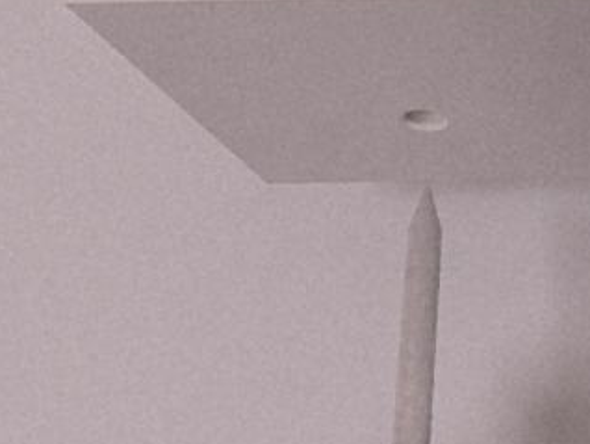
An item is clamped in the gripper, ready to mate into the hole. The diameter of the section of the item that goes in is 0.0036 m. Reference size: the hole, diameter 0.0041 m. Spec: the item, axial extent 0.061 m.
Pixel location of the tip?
[427, 188]
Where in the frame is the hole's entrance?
[424, 120]
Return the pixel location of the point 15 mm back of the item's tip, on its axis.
[419, 314]
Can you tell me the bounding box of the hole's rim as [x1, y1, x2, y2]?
[404, 112, 443, 129]
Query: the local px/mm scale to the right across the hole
9.7
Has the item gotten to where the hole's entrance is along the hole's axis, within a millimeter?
no
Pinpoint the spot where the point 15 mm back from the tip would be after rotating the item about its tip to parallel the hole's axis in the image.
[420, 322]
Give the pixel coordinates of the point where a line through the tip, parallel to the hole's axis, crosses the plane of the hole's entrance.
[431, 131]
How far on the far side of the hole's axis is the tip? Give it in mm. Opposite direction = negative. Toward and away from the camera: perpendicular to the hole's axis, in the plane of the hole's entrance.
+2.5
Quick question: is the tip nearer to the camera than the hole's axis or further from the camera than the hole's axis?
further
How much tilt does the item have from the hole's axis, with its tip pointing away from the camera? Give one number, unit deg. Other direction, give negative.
+10
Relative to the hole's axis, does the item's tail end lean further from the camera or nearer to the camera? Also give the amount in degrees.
10° nearer
